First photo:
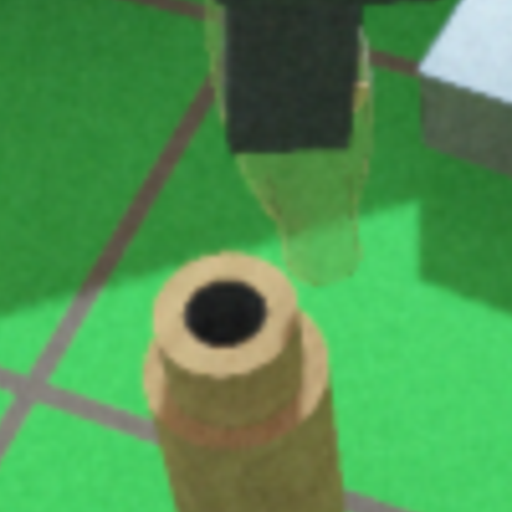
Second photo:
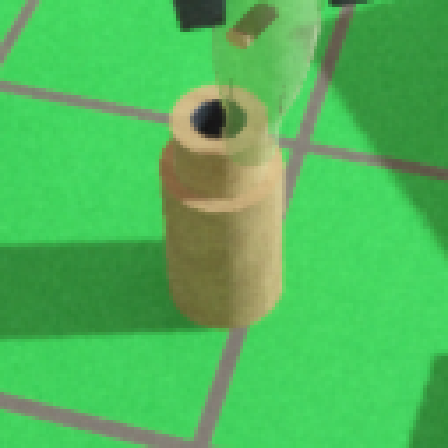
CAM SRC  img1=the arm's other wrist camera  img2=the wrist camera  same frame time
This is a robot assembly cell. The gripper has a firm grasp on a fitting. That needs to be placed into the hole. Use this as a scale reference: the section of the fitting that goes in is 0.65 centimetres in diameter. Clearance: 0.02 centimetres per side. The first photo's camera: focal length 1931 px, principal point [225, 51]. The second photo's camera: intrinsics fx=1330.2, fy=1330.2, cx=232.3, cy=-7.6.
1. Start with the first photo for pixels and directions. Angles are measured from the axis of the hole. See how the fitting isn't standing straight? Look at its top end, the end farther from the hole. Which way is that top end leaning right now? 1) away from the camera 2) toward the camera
1
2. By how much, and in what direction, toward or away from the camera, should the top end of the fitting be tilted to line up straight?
7° toward the camera
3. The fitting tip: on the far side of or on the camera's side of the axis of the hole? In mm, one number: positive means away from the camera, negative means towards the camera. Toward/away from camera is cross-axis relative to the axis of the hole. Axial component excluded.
1.6
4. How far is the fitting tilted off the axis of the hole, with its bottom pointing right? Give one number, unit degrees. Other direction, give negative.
2
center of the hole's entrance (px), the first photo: [225, 313]
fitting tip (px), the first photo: [323, 258]
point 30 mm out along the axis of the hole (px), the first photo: [182, 82]
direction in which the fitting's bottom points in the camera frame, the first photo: [0.15, 0.75, 0.65]
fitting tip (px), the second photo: [249, 148]
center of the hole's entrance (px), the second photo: [219, 119]
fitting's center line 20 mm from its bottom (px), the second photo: [265, 21]
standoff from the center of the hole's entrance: 3.5 mm
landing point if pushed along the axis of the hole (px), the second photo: [249, 167]
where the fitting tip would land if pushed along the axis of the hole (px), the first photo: [326, 282]
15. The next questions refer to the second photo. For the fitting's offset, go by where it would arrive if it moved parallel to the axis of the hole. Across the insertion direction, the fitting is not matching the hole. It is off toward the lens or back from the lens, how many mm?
Toward the lens, 8.4 mm.
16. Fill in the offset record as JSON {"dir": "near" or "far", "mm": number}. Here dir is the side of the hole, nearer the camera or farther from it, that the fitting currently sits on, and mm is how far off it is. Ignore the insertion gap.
{"dir": "near", "mm": 8.4}
